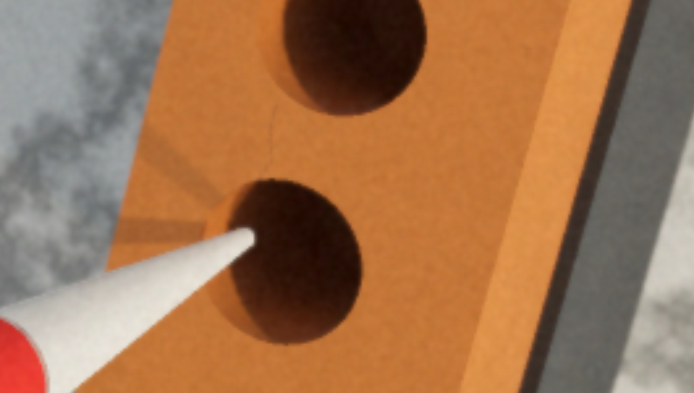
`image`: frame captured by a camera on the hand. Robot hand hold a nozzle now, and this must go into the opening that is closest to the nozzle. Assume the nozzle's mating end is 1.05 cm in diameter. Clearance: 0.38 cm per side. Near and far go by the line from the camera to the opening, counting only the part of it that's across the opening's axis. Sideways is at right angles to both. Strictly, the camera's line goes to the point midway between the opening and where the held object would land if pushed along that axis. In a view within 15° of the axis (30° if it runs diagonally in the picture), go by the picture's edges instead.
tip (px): (245,237)
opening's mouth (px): (278,261)
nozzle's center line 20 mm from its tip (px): (155,286)
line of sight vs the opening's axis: 19 deg
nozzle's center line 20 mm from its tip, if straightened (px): (183,268)
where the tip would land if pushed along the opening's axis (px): (250,234)
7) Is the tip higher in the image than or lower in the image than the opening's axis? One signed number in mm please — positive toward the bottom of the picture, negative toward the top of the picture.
-4
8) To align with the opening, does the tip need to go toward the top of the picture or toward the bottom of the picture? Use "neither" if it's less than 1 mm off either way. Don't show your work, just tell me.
down
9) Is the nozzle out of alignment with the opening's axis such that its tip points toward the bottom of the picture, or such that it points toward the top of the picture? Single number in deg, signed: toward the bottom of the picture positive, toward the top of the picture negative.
-1
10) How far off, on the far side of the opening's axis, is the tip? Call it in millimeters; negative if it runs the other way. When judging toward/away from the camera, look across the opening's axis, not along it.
1
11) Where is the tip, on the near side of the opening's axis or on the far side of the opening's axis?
far side
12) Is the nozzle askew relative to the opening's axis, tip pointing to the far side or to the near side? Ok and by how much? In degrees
11 deg to the near side
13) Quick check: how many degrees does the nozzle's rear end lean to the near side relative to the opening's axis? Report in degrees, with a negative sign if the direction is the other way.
-11
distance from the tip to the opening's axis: 4 mm
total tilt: 11 deg
